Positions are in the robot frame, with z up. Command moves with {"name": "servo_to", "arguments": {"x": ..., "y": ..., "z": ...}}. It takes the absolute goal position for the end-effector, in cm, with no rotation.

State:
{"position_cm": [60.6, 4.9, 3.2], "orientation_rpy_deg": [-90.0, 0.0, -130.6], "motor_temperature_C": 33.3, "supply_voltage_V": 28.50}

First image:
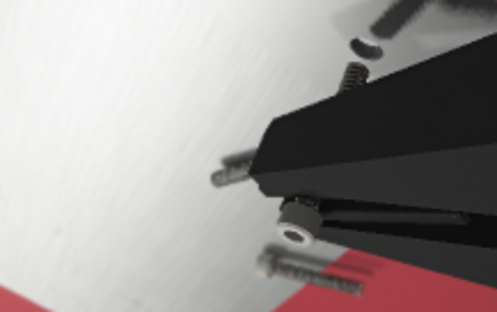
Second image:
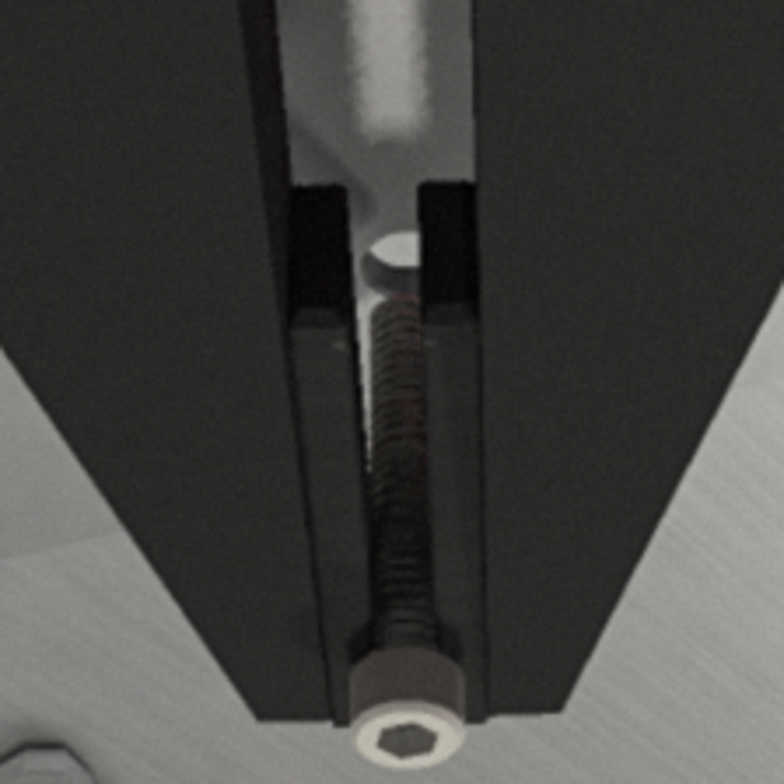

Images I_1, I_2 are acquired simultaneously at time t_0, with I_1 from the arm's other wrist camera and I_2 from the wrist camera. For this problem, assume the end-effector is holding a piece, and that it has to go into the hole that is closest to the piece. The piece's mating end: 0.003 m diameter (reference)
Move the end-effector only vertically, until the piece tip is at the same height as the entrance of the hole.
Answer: {"name": "servo_to", "arguments": {"x": 60.6, "y": 4.9, "z": 2.9}}
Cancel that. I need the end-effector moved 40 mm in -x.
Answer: {"name": "servo_to", "arguments": {"x": 56.6, "y": 4.9, "z": 3.2}}
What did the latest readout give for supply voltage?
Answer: 28.50 V
